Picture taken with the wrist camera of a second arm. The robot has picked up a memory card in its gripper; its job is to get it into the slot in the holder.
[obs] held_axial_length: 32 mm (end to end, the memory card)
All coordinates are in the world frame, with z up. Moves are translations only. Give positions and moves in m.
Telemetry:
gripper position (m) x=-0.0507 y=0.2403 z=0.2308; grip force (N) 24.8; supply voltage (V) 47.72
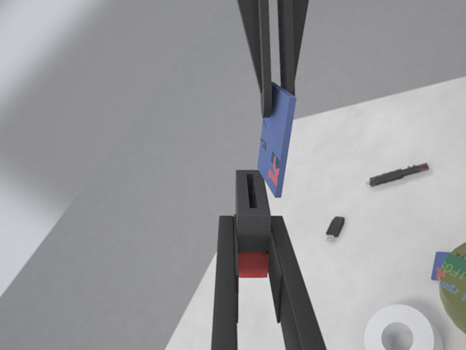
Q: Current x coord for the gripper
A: -0.0507

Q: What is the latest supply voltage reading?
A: 47.72 V
